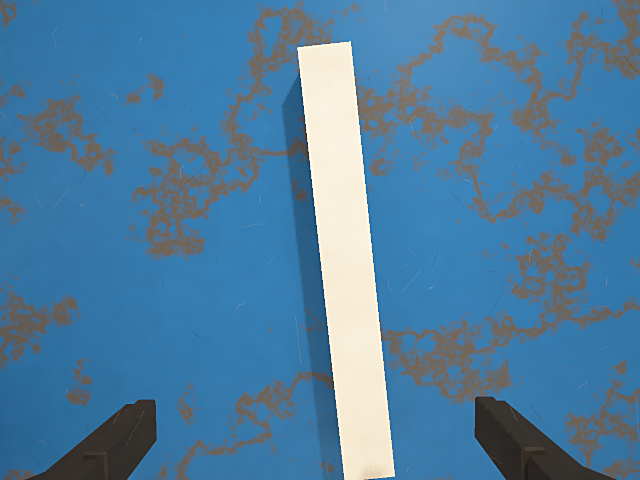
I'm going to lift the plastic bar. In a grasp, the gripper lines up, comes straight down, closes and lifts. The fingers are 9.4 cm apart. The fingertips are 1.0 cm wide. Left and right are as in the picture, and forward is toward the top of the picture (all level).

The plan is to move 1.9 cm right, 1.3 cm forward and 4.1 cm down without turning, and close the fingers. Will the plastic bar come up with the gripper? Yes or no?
No
